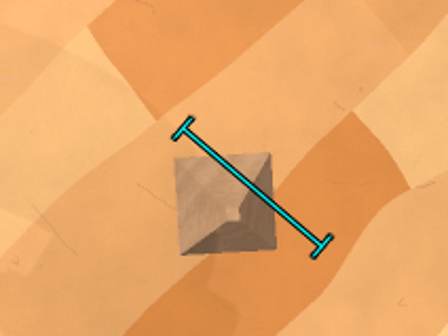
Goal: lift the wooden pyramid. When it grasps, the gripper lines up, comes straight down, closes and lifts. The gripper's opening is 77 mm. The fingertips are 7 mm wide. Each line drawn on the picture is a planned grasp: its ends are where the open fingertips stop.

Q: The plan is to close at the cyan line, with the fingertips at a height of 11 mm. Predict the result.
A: It slips out of the fingers as they lift.
